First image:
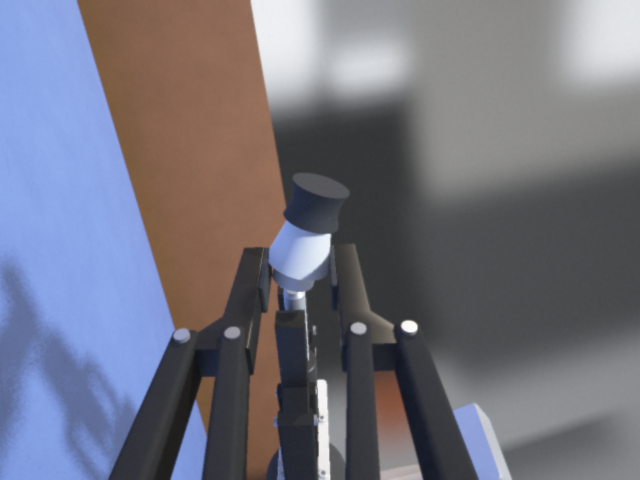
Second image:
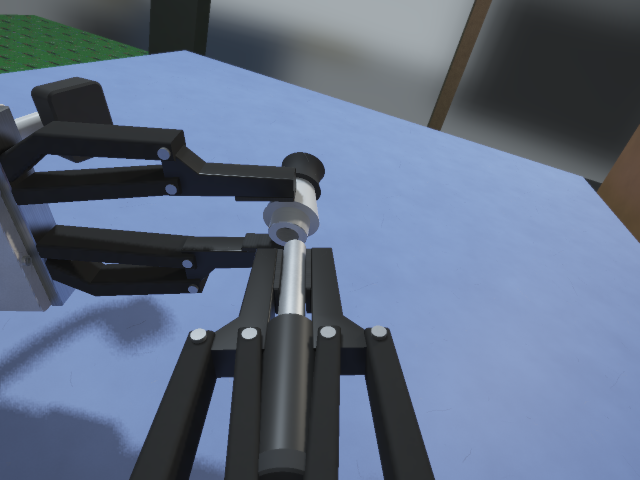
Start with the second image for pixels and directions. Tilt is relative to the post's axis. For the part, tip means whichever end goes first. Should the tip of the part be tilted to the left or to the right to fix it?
The tip should be tilted to the right.
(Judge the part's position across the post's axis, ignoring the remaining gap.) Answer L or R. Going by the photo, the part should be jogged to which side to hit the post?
R
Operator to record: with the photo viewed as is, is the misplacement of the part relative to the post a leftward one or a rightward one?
Leftward
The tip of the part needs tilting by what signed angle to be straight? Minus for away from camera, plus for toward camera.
+19°
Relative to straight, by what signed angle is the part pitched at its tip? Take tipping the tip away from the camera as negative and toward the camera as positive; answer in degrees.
-19°
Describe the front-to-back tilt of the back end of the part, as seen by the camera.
Leaning toward the camera
